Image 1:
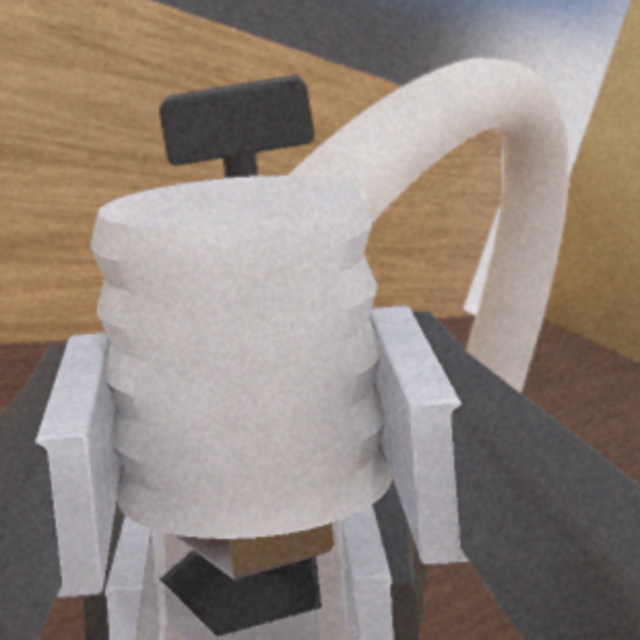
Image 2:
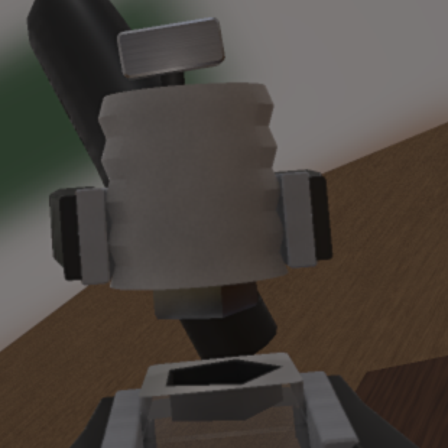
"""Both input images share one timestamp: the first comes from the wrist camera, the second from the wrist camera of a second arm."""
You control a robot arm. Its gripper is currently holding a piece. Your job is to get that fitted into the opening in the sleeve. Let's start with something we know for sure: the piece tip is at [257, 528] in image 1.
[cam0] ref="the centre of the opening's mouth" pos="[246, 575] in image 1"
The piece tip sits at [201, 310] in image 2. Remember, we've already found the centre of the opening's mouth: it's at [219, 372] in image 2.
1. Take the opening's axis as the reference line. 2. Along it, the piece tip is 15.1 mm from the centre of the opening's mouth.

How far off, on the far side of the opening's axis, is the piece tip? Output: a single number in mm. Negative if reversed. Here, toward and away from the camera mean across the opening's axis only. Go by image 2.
+8.7
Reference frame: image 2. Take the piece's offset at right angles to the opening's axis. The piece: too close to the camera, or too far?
Too far
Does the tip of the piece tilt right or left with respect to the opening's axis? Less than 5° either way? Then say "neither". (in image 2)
neither
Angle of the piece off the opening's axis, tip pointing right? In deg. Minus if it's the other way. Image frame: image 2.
-1
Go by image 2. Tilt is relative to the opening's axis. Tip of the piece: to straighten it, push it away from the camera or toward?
Toward
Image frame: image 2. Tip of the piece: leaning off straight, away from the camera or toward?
Away
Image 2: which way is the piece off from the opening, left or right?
left
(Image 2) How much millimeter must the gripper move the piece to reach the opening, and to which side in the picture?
2.9 mm to the right
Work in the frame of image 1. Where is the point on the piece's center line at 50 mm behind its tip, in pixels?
[232, 254]
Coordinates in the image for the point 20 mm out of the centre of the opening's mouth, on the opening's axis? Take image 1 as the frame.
[239, 476]
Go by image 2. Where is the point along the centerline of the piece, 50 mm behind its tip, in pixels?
[187, 127]
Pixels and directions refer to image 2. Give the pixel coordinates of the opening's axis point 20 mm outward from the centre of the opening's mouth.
[211, 294]
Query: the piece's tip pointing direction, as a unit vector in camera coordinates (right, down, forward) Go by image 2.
[0.08, 1.00, -0.05]
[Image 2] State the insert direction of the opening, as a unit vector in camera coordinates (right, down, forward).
[0.10, 0.99, -0.10]
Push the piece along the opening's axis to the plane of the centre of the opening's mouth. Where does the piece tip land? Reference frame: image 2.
[207, 366]
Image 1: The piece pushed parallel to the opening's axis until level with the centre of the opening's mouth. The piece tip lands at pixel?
[263, 606]
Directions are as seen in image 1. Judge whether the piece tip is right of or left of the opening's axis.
Right
